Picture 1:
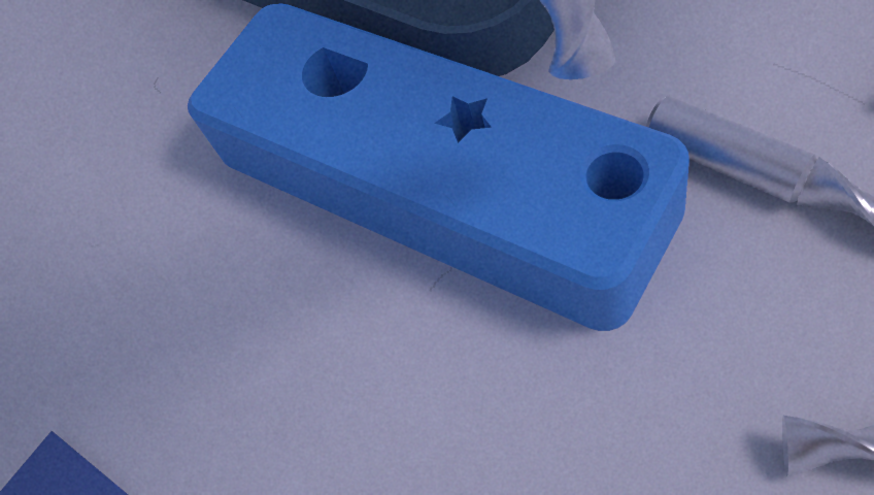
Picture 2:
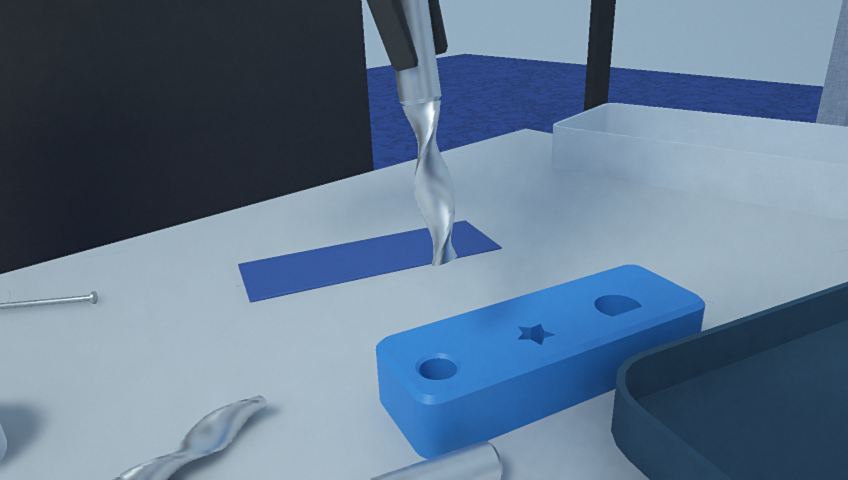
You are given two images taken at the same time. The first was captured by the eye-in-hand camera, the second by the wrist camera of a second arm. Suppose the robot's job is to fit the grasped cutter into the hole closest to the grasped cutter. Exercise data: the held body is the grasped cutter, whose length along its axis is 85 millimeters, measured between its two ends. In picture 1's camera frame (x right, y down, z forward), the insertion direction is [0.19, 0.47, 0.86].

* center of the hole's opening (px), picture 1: (614, 172)
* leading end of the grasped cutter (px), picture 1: (582, 65)
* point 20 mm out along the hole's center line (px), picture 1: (611, 115)
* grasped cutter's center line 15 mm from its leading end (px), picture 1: (569, 22)
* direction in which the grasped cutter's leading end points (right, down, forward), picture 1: [0.28, 0.28, 0.92]
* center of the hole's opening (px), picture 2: (437, 366)
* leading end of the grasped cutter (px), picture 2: (444, 260)
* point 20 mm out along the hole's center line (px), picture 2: (436, 311)
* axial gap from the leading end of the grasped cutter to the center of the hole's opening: 35.2 mm
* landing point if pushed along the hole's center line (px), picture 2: (447, 358)
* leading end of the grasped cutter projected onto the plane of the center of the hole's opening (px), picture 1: (591, 172)
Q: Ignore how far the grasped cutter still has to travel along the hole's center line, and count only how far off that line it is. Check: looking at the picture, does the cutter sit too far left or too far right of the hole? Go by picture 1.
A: Too far left
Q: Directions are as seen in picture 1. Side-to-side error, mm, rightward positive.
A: -4.9 mm
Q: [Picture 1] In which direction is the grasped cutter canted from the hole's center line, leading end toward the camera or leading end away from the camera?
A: away
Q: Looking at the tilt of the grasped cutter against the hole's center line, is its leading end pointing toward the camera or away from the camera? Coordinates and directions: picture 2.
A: toward
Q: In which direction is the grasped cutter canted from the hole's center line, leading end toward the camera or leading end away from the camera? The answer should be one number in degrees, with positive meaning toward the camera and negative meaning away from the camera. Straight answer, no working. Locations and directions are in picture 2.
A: +10.7
